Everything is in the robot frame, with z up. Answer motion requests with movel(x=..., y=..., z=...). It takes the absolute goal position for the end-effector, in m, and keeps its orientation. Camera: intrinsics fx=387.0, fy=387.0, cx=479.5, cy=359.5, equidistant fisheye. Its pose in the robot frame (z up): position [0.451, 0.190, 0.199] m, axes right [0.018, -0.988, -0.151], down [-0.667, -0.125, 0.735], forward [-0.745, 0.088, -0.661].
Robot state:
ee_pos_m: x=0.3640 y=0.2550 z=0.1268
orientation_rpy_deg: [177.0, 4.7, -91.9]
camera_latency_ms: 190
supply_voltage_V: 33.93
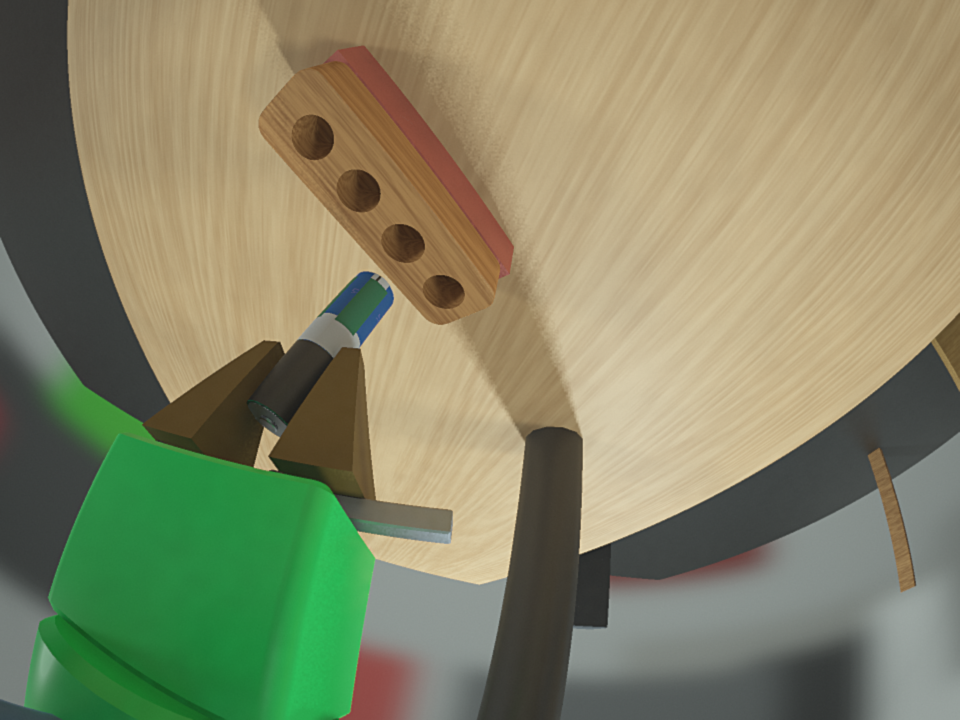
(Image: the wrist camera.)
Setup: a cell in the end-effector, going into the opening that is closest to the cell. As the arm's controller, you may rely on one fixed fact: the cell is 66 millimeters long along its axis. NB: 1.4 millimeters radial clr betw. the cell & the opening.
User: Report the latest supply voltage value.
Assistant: 33.93 V

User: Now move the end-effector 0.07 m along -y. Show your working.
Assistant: Now at x=0.3640 y=0.2550 z=0.1268
Move by x=0.0000 y=-0.0700 z=0.0000
x: 0.3640 + 0.0000 = 0.3640
y: 0.2550 - 0.0700 = 0.1850
z: 0.1268 + 0.0000 = 0.1268
Answer: movel(x=0.3640, y=0.1850, z=0.1268)

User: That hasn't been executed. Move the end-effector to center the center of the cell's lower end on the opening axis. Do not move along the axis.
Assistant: movel(x=0.3622, y=0.2552, z=0.1268)
